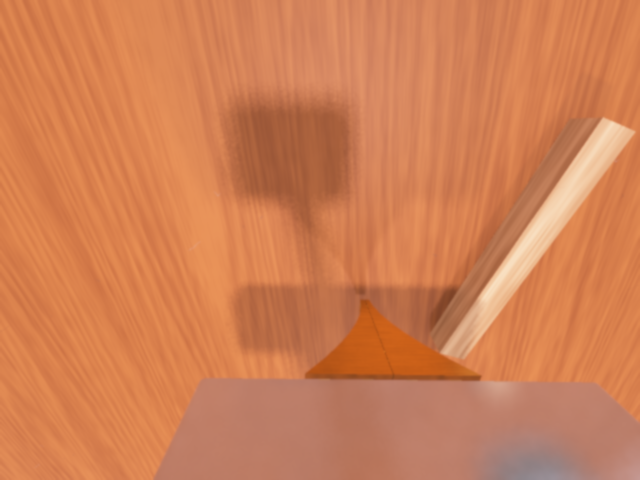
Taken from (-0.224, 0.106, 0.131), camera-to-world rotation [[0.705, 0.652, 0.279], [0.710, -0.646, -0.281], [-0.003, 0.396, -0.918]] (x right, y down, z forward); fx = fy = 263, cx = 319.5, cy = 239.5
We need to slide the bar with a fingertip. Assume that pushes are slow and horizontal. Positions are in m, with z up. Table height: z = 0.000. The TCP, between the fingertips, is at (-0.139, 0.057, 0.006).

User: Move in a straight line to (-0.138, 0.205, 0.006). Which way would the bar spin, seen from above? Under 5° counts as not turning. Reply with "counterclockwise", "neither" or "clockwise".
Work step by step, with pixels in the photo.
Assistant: The push goes from (363, 304) to (629, 105).
In the photo, it goes mostly right.
The center of mass is at (509, 255).
The push's line passes above the center of mass.
Pushing right, above the center of mass, turns it clockwise.
Answer: clockwise
